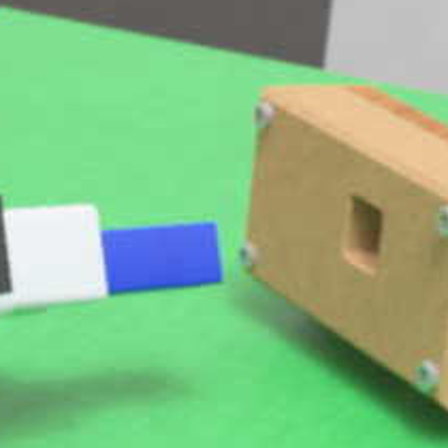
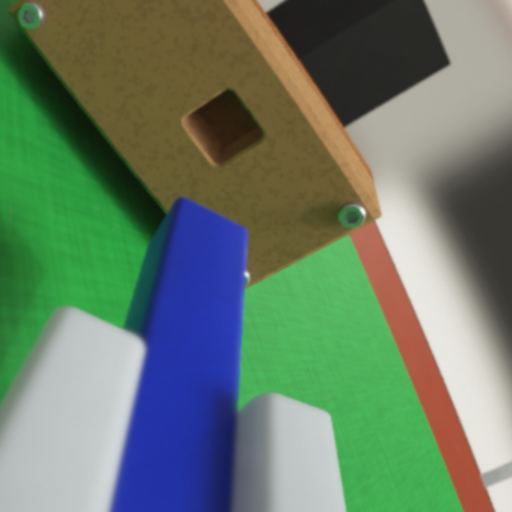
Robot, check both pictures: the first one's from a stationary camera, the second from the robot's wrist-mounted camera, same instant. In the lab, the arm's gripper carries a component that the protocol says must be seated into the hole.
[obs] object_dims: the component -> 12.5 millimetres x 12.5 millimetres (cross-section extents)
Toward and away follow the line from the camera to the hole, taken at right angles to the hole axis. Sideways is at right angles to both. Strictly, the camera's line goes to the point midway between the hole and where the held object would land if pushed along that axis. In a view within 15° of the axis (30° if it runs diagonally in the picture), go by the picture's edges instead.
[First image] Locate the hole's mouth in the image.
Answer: (362, 234)
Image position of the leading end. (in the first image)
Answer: (203, 255)
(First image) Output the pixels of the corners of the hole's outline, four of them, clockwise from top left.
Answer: (350, 194), (382, 212), (374, 274), (343, 254)
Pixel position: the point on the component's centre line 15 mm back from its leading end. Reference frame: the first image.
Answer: (139, 260)
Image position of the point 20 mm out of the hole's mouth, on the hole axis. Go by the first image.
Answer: (278, 237)
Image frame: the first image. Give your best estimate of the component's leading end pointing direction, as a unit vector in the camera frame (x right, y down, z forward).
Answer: [0.80, -0.10, 0.60]
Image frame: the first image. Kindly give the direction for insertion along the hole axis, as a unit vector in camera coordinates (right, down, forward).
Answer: [0.86, -0.06, 0.51]
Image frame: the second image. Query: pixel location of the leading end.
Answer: (196, 241)
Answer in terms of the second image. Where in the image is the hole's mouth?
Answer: (222, 128)
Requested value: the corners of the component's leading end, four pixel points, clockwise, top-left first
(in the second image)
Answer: (178, 194), (251, 231), (212, 283), (144, 251)
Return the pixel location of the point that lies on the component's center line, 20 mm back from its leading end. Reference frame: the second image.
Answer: (179, 333)
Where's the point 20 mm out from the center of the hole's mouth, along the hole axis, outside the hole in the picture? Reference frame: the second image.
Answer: (207, 164)
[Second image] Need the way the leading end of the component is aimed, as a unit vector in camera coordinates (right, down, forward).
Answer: [0.02, -0.52, 0.85]
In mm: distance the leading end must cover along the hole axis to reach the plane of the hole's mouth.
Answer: 39.7 mm
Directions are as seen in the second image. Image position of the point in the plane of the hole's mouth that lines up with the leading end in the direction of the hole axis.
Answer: (230, 149)
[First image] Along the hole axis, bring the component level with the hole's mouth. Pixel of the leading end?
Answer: (373, 247)
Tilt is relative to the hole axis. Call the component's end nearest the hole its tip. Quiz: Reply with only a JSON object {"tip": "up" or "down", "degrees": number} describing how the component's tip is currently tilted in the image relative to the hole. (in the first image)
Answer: {"tip": "up", "degrees": 2}
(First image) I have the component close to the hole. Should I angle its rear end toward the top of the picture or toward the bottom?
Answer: Top
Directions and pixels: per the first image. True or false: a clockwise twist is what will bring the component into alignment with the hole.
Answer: True
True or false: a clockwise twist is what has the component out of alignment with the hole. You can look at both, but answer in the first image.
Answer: False
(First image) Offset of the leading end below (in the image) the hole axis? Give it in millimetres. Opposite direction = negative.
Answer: +2.9
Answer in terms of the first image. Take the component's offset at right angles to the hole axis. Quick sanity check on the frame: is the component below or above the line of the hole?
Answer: Below
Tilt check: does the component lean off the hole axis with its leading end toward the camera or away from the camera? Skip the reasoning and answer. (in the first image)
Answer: away
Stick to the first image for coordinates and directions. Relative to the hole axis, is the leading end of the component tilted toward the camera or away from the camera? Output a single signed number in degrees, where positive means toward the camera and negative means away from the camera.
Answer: -6
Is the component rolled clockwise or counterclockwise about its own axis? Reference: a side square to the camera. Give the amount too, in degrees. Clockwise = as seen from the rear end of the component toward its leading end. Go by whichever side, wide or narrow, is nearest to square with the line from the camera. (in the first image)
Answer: 3 degrees counterclockwise
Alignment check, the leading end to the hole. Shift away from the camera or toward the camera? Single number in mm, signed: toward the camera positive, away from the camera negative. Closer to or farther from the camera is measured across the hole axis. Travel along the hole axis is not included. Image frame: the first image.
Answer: -4.0
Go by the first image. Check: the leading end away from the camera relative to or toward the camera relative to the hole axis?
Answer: toward
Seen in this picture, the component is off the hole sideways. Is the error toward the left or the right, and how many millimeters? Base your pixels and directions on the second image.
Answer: Toward the right, 3.2 mm
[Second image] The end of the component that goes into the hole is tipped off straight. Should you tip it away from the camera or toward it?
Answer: away
